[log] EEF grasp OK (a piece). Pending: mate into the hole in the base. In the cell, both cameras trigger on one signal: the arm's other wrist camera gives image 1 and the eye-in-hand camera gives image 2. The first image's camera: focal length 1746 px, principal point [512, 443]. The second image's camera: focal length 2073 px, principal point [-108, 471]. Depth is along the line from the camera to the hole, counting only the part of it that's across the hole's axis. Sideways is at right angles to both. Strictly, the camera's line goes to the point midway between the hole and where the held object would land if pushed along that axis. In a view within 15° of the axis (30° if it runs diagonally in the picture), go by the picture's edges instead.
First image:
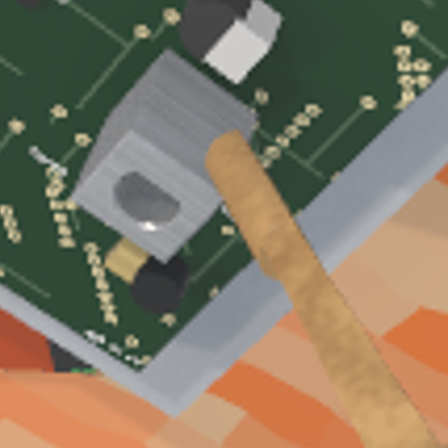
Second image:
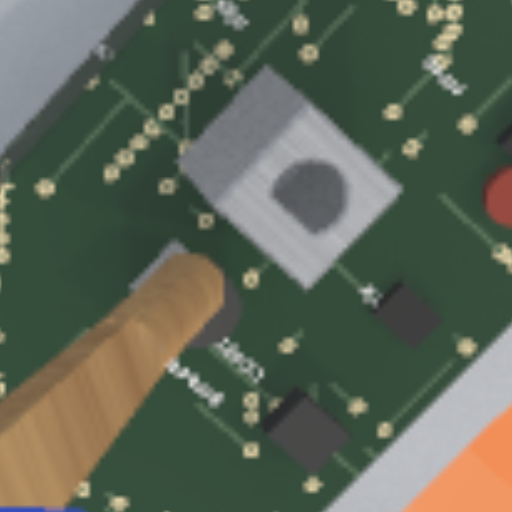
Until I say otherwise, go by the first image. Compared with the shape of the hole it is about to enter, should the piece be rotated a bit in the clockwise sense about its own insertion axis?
No
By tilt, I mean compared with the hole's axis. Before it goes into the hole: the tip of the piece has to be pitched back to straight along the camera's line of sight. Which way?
Toward the lens
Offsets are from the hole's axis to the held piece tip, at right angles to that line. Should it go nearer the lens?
No
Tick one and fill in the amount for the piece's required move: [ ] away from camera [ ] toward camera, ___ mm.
Away from camera, 10.9 mm
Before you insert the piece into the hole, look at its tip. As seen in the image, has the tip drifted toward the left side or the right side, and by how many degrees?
The left side, 25 degrees
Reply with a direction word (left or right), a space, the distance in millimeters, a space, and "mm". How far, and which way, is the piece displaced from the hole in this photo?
right 6.6 mm
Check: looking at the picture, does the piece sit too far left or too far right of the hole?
Too far right
